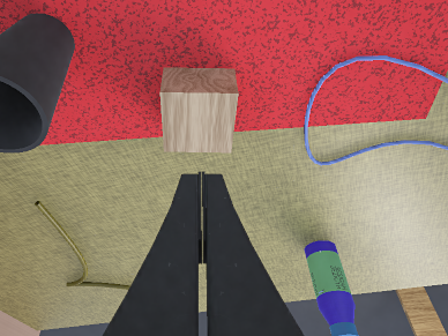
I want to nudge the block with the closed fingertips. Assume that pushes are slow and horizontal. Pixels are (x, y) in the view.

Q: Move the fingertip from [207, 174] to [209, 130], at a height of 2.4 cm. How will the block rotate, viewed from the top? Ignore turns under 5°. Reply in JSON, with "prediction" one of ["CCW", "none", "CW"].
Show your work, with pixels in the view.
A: In the view, it goes mostly up.
The center of mass is at [198, 111].
The push's line passes right of the center of mass.
Pushing up, right of the center of mass, turns it counterclockwise.
Answer: {"prediction": "CCW"}
